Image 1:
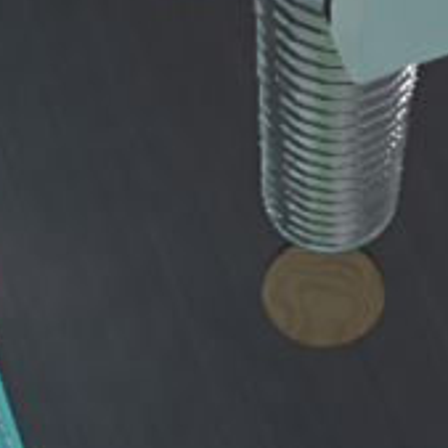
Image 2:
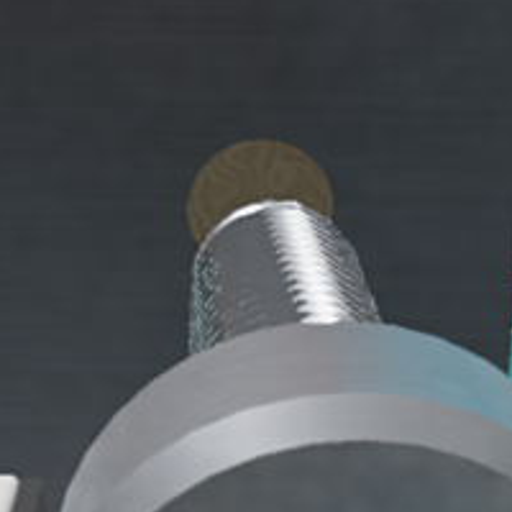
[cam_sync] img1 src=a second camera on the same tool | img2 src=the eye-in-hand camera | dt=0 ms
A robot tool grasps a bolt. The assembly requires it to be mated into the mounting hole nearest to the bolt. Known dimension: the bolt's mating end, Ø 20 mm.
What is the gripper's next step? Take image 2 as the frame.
It's lined up and straight, so push it straight in.
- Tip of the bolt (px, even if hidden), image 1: (330, 194)
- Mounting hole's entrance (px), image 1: (323, 288)
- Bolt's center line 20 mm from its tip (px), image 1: (334, 121)
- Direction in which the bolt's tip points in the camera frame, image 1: [-0.01, 0.25, 0.97]
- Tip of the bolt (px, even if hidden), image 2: (274, 280)
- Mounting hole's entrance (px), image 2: (260, 213)
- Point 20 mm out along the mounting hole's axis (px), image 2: (267, 250)
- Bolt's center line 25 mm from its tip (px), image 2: (286, 350)
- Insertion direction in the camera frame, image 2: [-0.02, -0.36, 0.93]
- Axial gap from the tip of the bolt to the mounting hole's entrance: 33.5 mm
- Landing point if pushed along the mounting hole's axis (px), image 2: (262, 213)
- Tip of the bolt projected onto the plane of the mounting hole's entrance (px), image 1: (323, 290)
